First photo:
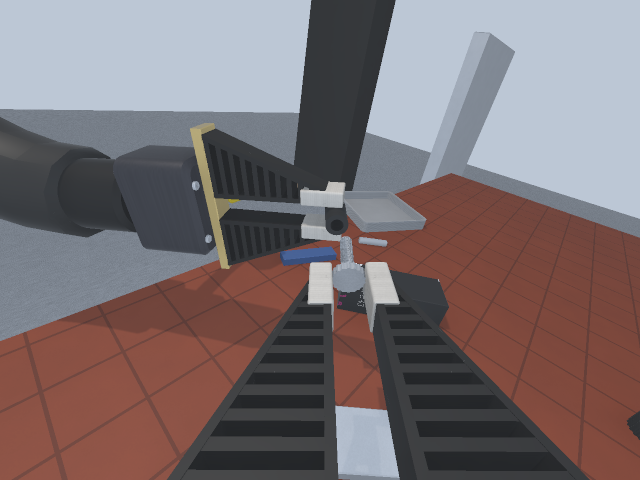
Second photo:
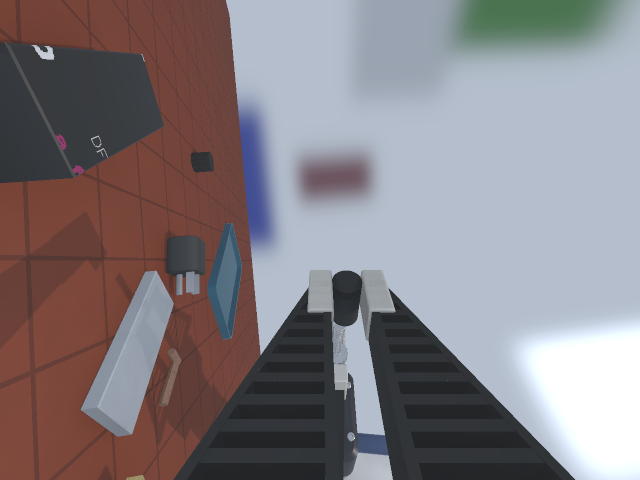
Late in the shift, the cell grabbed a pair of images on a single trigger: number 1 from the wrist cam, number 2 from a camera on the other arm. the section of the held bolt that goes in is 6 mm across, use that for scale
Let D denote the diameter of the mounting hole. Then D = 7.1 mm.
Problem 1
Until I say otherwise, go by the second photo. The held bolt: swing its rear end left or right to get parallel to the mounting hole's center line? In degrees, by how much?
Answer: 4° right
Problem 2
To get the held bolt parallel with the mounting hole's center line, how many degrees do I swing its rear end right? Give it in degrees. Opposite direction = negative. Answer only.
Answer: 4
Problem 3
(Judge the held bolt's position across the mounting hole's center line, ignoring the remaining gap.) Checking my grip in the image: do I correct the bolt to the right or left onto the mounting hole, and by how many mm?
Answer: Right, 1 mm
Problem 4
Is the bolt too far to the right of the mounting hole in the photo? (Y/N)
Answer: N
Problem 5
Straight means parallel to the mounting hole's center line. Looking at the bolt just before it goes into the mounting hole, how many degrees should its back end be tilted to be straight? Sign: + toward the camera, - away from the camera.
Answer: -2°
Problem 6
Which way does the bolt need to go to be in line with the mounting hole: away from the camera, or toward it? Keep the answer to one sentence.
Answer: It needs to go toward the camera.
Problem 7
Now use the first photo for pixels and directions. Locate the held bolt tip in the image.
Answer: [345, 240]
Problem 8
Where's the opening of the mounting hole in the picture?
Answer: [336, 225]
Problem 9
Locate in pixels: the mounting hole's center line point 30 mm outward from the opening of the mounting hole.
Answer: [339, 258]
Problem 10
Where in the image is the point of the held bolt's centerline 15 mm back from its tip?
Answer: [347, 260]
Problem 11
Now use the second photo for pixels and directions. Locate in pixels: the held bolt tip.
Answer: [340, 324]
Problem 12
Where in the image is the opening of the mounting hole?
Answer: [344, 314]
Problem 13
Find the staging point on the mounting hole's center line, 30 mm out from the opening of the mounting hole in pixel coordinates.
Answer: [341, 349]
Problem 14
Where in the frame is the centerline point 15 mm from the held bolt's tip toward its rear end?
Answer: [336, 342]
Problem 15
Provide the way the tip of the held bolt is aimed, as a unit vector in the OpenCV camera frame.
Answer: [0.07, -0.79, -0.61]
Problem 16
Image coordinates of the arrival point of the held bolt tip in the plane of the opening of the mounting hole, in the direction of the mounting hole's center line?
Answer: [341, 307]
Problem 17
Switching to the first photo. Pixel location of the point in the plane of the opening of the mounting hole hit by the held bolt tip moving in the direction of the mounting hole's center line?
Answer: [343, 227]
